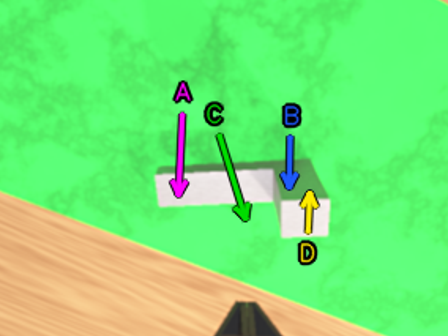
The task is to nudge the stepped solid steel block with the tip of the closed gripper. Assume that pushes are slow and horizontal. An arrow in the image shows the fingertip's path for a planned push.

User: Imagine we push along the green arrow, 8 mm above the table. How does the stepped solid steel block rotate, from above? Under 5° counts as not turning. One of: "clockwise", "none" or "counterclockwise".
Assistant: counterclockwise
